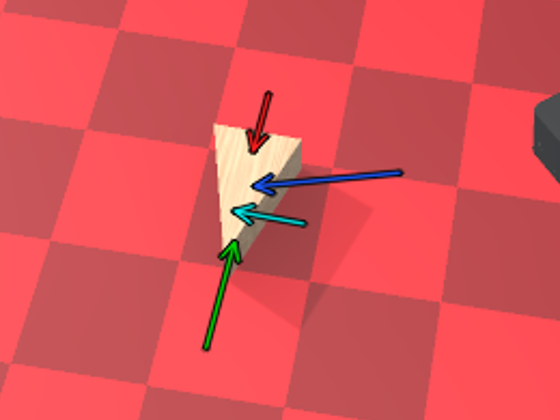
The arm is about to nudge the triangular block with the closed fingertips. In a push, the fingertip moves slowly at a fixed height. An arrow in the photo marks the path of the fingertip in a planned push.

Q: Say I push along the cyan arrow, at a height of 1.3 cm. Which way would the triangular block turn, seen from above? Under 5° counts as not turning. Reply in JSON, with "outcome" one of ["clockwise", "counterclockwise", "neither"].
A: {"outcome": "clockwise"}
